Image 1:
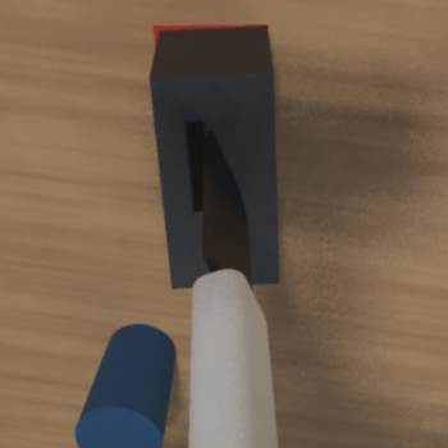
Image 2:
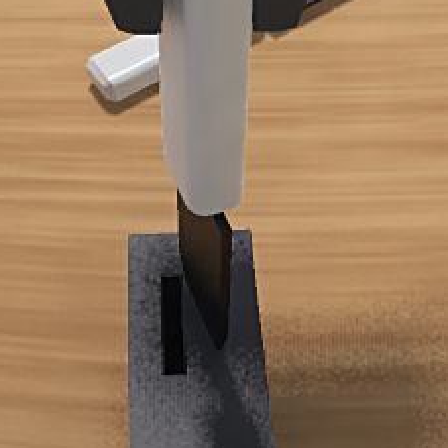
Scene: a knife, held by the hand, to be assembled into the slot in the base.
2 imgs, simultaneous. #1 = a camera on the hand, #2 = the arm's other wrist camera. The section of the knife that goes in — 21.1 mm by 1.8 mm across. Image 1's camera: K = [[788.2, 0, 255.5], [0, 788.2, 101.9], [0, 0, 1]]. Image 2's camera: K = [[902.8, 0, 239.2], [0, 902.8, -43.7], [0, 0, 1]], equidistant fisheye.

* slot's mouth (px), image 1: (198, 169)
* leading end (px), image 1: (225, 163)
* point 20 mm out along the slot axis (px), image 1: (195, 221)
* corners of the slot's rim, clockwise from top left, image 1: (186, 123), (203, 122), (210, 212), (194, 213)
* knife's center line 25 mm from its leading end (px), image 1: (227, 235)
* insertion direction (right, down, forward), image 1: [-0.03, -0.44, 0.90]
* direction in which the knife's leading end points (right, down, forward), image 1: [-0.05, -0.48, 0.88]
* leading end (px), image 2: (202, 313)
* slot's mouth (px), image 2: (172, 322)
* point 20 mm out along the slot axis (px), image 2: (167, 264)
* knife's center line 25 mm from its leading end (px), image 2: (202, 243)
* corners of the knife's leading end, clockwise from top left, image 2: (184, 279), (189, 278), (221, 349), (217, 351)
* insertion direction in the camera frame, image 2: [-0.01, 0.82, 0.58]
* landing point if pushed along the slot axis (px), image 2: (202, 315)
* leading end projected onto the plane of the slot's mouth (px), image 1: (225, 162)
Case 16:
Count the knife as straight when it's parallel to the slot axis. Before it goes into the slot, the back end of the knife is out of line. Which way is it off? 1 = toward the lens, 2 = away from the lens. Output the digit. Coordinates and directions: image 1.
2
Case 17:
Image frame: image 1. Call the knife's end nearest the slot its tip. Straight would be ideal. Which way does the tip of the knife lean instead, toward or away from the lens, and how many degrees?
Toward the lens, 2°
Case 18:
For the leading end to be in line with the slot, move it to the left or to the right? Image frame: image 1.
left
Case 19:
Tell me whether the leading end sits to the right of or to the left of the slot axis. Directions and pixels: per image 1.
right
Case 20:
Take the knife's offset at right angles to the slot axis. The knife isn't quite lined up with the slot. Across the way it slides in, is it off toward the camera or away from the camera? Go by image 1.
toward
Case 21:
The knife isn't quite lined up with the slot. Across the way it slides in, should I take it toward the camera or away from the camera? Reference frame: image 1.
away
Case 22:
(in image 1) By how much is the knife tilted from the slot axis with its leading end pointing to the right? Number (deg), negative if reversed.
-1
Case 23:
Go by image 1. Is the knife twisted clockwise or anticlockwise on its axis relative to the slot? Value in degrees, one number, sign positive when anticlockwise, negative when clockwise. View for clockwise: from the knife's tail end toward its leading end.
18
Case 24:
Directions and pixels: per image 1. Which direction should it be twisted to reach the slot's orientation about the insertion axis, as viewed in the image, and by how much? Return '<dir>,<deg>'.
clockwise,18
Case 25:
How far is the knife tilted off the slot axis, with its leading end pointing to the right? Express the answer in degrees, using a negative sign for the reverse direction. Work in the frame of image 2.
-1
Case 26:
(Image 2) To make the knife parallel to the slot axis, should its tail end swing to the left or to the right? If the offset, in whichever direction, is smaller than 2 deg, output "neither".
neither
